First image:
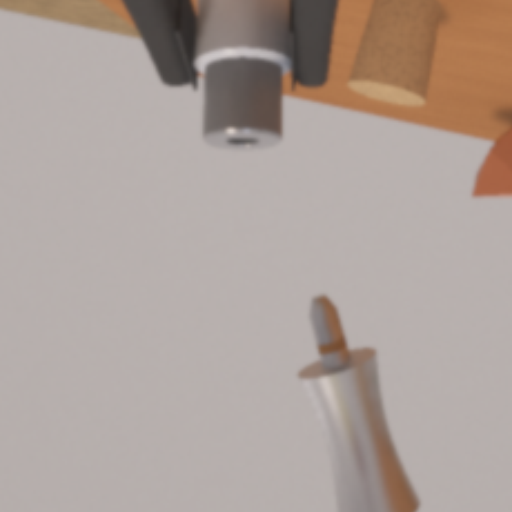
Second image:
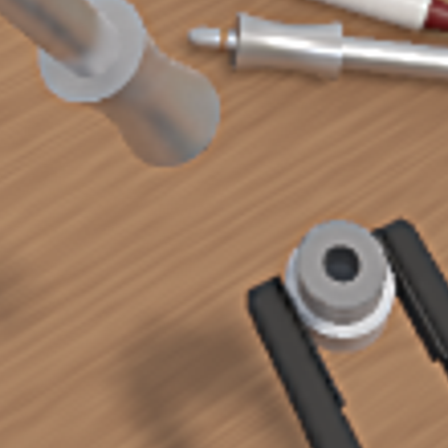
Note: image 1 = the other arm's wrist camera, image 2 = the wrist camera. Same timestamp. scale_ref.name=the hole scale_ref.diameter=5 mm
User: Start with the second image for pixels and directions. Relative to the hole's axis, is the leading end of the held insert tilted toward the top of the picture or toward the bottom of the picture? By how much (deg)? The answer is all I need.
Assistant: down, 3 degrees
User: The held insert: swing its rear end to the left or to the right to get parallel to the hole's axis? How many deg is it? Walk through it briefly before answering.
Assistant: Leading end at (201, 143)
30 mm back along its center line: (102, 57)
If it were straight, that would be at (183, 60)
The difference has a component of 82.1 px to the left
At about 8.94 px/mm, that's 82.1 / 8.94 = 9.2 mm
Its rear end leans asin(9.2 / 30) = 18° that way, so its leading end points to the right
Final answer: right, 18 degrees
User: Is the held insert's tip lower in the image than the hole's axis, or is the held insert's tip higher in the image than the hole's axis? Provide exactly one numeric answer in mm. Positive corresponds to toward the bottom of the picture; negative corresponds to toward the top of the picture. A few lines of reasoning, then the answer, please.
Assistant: Leading end at (201, 143), hole at (341, 263)
Gap along the axis ≈ 21.7 mm
Pushed straight in, it lands at (211, 189)
Its miss has a component of 80.9 px toward the top of the picture
Scale that way ≈ 7.16 px/mm
Offset = 80.9 / 7.16 = 11.3 mm
Final answer: -11.3
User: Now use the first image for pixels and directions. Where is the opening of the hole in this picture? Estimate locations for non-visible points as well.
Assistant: (242, 141)
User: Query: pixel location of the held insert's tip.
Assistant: (318, 296)
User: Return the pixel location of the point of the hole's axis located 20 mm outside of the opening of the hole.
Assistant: (241, 280)
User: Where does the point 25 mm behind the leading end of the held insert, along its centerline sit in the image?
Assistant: (363, 458)
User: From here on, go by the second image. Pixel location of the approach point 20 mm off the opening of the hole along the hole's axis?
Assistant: (345, 226)
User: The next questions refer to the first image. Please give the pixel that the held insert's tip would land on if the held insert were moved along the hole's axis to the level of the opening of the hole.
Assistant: (315, 163)
